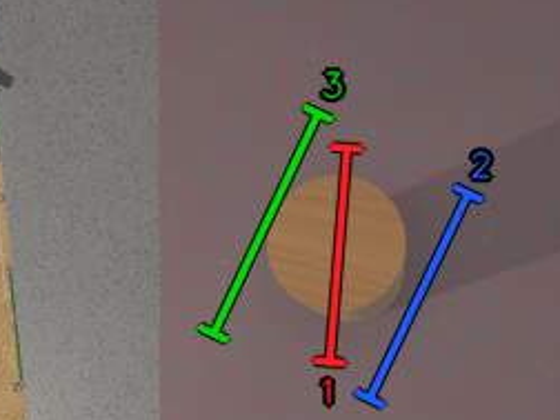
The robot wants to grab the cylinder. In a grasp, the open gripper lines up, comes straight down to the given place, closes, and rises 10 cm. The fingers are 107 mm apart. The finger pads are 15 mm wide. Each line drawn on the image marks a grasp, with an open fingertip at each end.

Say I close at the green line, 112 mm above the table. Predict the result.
The fingers miss it, and close on air.
